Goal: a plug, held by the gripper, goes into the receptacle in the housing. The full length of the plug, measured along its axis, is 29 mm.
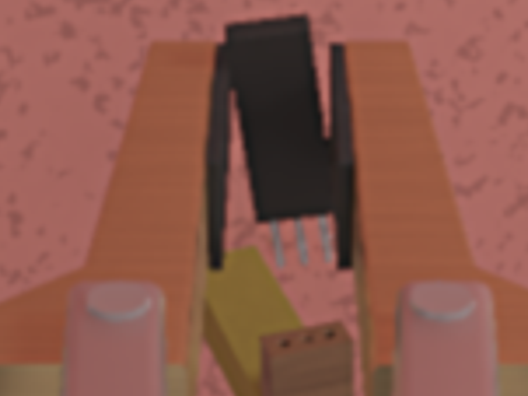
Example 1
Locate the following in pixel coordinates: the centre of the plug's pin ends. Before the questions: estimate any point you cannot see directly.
[304, 262]

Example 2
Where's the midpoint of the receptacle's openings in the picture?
[306, 338]

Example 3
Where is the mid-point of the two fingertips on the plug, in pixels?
[279, 89]

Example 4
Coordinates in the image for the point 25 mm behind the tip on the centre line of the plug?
[271, 58]

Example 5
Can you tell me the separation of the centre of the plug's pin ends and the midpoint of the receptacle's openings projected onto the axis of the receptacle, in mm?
10 mm

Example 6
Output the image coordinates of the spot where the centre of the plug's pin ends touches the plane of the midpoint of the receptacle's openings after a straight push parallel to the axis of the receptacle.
[306, 342]

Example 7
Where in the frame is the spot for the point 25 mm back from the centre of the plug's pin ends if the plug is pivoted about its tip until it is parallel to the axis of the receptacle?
[299, 44]

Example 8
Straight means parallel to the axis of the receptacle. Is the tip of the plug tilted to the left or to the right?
The tip is tilted to the right.

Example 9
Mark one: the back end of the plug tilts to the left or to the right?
left

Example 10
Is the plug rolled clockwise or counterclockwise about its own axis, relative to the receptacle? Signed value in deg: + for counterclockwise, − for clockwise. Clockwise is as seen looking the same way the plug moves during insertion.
-18

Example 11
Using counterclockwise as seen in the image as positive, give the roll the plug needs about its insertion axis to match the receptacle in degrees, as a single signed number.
18

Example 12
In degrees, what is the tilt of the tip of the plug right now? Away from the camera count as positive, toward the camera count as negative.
+6°
